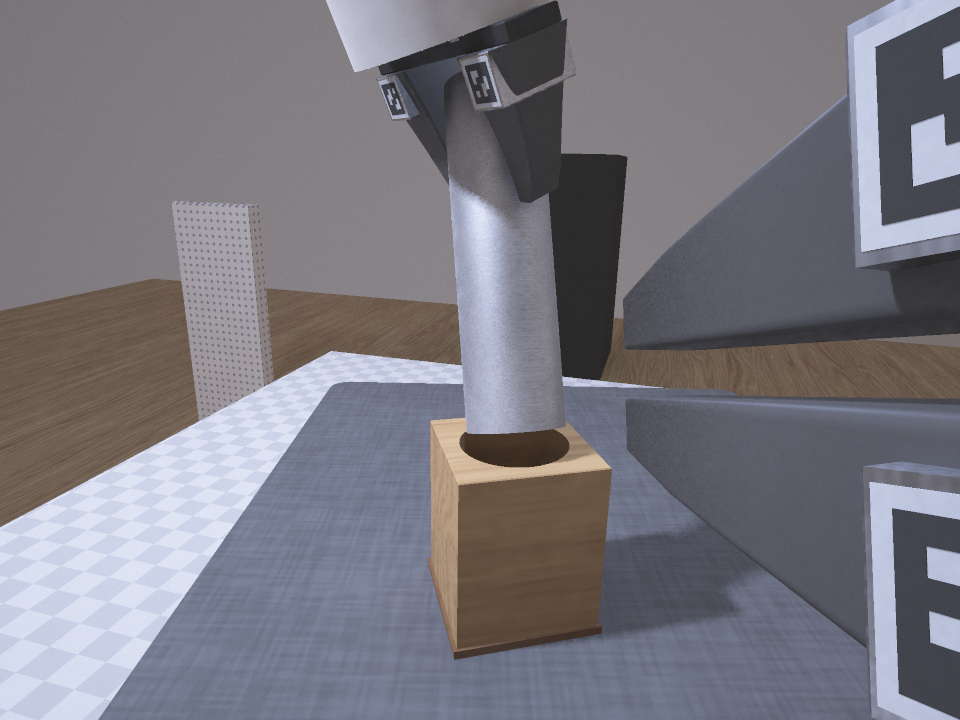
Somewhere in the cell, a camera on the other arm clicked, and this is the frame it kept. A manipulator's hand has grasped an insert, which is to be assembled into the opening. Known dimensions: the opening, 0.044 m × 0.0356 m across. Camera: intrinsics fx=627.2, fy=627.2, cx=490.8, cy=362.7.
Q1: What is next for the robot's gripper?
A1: Swing the insert's top 6° to the right and 19° nearer to the camera, pivoting on its bottom. Twist it 6° clockwise, as seen from its top. Then push it straight in.
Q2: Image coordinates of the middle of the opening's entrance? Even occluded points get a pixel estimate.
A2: (514, 442)
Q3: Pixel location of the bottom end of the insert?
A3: (516, 428)
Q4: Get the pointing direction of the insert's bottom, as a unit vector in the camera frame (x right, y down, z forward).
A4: [0.07, 1.00, -0.03]
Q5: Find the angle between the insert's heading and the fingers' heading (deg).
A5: 35
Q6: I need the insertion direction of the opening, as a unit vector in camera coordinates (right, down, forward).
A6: [-0.02, 0.95, 0.30]
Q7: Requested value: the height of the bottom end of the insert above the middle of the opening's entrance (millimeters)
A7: 6.5
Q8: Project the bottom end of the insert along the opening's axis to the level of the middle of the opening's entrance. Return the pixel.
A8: (515, 444)
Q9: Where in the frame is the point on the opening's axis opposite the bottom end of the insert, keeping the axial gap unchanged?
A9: (514, 427)
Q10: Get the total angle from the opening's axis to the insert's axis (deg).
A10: 20
